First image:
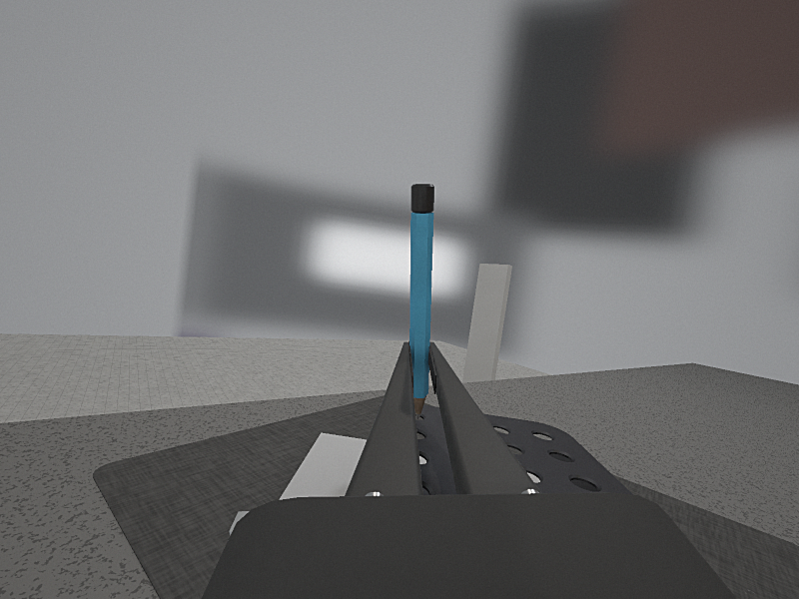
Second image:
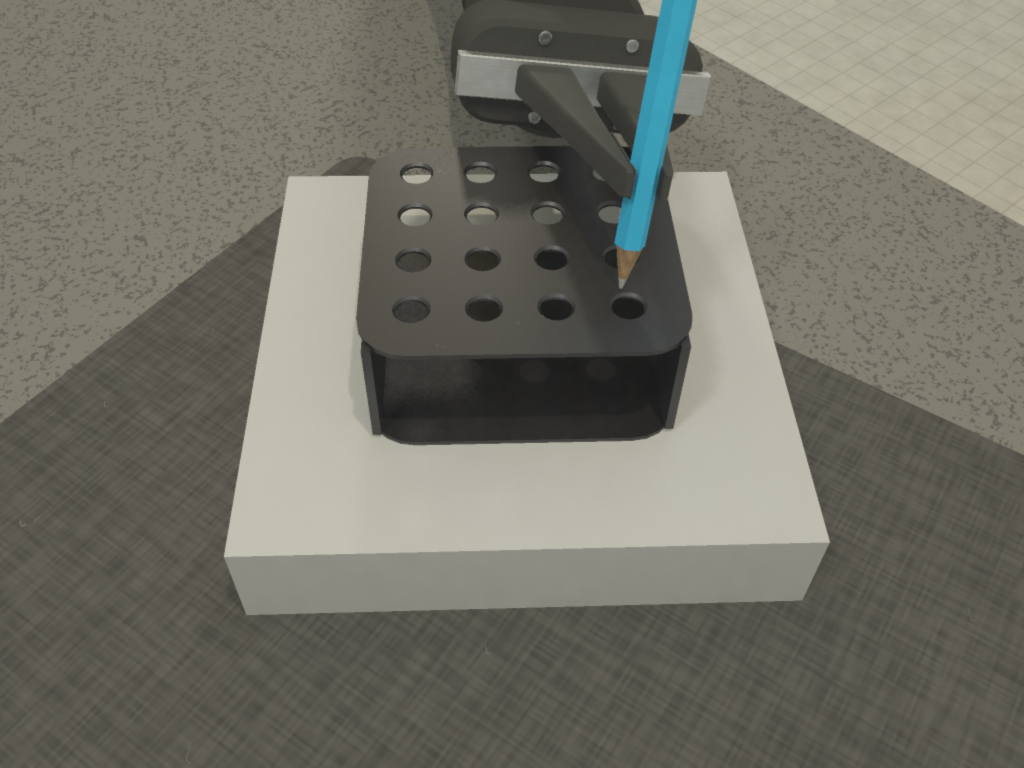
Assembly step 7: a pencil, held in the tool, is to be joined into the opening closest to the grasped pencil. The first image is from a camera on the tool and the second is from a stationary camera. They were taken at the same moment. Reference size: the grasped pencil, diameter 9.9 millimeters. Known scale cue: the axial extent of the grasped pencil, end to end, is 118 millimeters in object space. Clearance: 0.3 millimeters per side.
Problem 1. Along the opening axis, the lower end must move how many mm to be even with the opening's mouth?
1 mm
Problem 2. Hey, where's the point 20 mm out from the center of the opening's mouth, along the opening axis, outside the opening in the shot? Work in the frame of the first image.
(419, 379)
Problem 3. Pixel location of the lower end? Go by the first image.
(418, 418)
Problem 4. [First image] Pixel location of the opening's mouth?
(414, 415)
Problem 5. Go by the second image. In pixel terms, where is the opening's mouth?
(628, 305)
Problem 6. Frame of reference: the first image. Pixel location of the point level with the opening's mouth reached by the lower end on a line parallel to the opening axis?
(418, 421)
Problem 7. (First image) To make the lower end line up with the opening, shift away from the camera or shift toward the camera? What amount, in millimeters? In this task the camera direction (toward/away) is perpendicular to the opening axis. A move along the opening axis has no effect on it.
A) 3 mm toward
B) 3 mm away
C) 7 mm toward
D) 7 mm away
D
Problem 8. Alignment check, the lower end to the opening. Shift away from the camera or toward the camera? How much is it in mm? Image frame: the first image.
Away, 7 mm
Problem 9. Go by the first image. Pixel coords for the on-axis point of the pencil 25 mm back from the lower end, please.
(419, 377)
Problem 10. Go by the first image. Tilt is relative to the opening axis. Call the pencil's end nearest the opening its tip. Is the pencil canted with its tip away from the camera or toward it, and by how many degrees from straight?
Tip away from the camera, 17°
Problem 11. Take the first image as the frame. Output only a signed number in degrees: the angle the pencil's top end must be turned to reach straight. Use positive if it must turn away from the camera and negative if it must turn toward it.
17
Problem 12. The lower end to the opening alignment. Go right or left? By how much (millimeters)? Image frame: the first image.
Left, 2 mm
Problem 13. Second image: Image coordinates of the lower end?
(620, 287)
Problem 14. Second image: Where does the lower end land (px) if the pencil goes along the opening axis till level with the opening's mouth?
(620, 290)
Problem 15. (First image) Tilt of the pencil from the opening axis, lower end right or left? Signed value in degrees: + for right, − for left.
6
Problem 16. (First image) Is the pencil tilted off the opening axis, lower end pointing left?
No
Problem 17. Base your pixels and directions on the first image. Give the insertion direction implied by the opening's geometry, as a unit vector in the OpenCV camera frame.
[-0.14, 0.99, 0.04]
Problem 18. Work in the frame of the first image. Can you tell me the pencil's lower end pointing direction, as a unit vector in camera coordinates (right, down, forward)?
[0.00, 0.95, 0.32]
